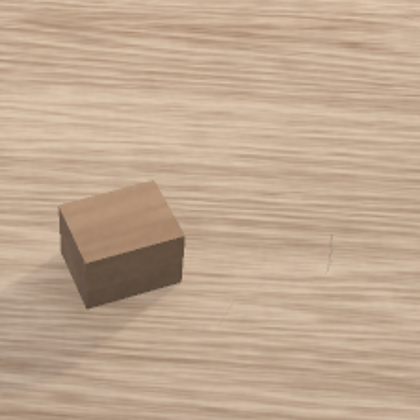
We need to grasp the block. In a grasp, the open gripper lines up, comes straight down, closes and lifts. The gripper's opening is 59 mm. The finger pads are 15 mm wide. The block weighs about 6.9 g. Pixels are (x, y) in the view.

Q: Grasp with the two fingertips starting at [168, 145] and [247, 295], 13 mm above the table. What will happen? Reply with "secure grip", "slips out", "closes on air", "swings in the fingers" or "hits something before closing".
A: closes on air
